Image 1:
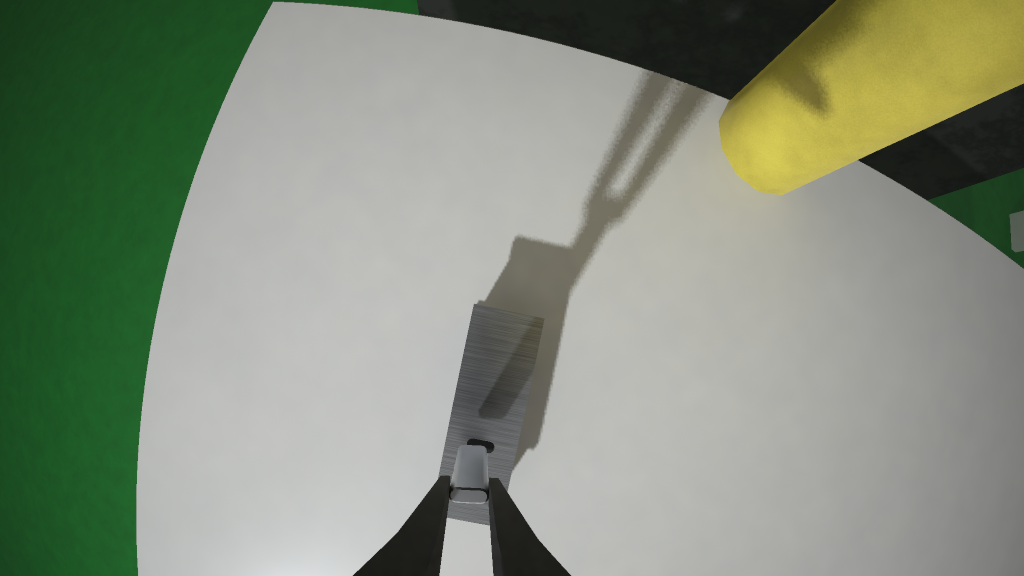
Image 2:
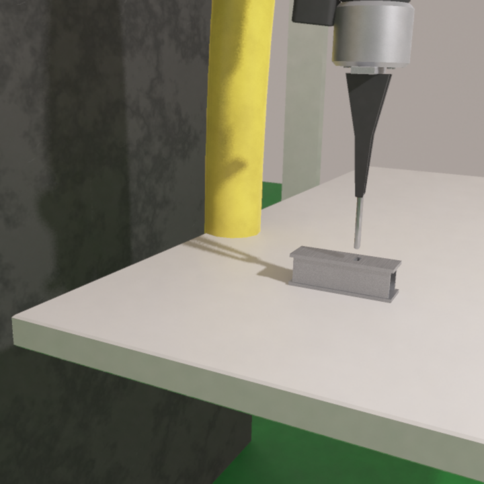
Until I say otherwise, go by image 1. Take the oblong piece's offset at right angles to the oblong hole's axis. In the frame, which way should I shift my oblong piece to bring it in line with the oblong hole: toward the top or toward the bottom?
bottom
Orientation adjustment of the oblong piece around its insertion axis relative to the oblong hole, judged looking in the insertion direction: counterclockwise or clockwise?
clockwise
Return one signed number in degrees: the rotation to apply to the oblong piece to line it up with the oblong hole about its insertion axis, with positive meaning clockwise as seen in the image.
9
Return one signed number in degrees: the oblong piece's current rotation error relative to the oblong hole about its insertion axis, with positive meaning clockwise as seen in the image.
-9
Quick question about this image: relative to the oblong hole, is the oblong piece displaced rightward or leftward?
It's displaced leftward.
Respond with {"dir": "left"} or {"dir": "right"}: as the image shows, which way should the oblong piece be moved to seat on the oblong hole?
{"dir": "right"}
